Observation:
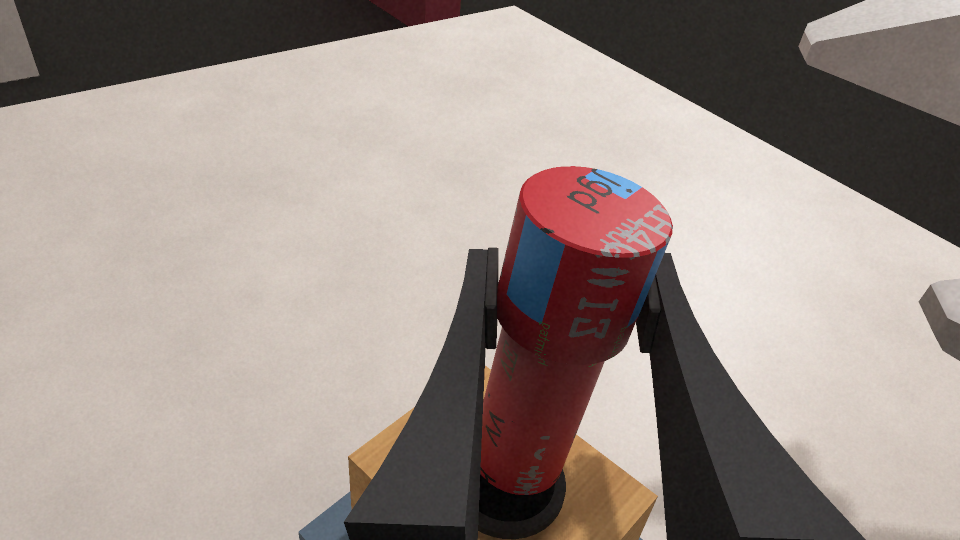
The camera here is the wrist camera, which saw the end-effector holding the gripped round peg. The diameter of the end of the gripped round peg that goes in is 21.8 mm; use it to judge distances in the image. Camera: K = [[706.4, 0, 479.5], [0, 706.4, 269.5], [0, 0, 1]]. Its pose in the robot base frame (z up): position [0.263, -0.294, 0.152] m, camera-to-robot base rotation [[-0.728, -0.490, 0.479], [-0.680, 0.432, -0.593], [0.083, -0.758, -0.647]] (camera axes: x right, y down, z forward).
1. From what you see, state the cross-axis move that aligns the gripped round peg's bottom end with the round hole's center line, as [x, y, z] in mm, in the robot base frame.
[-1.4, 4.7, 0.0]

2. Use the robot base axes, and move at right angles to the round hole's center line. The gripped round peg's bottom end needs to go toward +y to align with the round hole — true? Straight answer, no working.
yes

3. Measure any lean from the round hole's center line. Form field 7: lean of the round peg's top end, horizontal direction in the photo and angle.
Right, 4°

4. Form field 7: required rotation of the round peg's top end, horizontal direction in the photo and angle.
Left, 4°

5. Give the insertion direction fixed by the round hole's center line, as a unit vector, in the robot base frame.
[0.00, 0.00, -1.00]

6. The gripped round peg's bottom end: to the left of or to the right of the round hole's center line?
right

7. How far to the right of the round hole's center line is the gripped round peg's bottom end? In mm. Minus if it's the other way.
1.3

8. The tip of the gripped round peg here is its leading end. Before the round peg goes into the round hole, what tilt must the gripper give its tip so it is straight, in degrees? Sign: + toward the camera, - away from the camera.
-2°

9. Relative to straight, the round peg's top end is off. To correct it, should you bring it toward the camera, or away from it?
toward

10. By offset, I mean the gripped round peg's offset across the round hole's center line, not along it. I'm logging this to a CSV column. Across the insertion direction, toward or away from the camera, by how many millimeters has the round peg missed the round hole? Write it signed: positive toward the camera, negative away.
-4.7

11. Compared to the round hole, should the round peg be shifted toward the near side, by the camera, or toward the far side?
Toward the near side, 4.7 mm.

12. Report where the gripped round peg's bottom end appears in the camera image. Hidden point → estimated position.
(517,454)

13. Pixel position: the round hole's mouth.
(507,477)

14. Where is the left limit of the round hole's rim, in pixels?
(460,467)

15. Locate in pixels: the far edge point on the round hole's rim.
(515,439)

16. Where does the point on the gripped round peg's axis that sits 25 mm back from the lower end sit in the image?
(540,383)

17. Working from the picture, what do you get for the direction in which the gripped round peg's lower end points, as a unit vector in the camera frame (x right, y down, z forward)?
[-0.16, 0.77, 0.62]

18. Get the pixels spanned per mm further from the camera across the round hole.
3.7

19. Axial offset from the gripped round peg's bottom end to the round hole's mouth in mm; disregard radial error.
3.1 mm

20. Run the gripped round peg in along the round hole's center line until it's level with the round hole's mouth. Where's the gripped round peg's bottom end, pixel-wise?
(515,462)
